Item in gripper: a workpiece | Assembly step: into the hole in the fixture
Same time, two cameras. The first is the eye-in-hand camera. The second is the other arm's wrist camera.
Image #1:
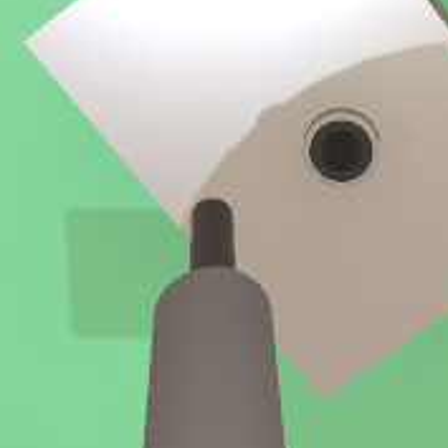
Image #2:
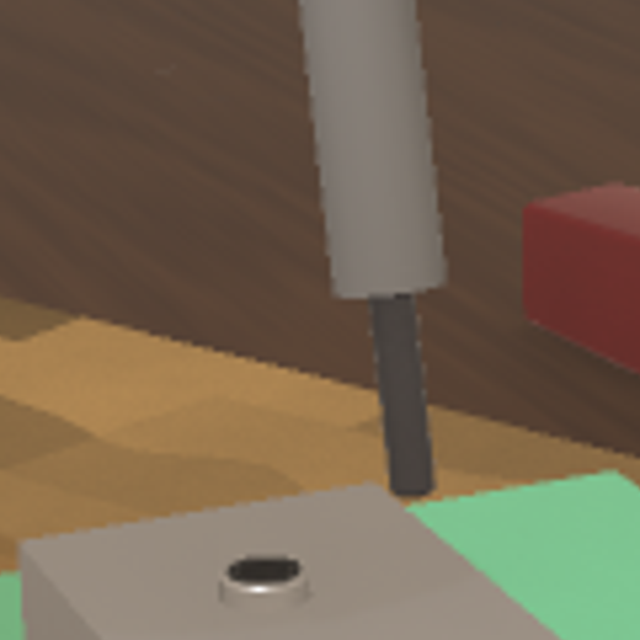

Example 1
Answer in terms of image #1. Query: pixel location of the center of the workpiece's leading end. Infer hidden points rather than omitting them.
(212, 213)
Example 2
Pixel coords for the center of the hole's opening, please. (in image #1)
(341, 151)
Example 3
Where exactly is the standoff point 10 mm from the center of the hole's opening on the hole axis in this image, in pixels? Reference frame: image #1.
(338, 181)
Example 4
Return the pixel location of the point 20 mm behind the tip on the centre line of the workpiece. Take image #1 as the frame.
(213, 332)
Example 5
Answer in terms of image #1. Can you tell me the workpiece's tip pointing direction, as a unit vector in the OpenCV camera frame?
[-0.13, -0.35, 0.93]
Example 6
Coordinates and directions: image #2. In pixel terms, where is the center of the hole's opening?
(264, 570)
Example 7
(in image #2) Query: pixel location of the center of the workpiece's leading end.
(413, 495)
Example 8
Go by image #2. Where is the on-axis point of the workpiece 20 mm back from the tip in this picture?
(387, 264)
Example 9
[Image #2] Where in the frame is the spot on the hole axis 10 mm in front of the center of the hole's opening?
(259, 462)
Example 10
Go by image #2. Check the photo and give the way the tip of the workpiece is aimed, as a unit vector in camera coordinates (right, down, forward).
[0.12, 0.98, 0.17]
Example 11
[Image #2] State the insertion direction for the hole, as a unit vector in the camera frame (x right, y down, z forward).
[0.04, 0.94, 0.35]
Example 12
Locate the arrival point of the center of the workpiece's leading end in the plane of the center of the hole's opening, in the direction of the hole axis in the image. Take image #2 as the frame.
(415, 562)
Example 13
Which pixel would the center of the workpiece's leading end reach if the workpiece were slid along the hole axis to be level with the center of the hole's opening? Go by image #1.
(220, 192)
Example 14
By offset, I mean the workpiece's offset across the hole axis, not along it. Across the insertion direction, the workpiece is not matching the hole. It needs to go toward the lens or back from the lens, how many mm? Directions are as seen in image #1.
Toward the lens, 7.3 mm.
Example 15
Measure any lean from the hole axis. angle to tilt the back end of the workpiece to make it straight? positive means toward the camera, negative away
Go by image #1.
+7°
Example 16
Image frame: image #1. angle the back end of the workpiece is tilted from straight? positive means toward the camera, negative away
-7°
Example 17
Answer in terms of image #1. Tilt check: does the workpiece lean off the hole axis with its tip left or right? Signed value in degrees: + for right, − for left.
-10
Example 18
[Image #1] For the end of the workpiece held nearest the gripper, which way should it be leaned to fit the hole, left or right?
left
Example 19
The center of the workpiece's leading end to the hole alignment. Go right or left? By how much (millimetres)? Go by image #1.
10.9 mm right
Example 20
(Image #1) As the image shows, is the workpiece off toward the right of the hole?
No
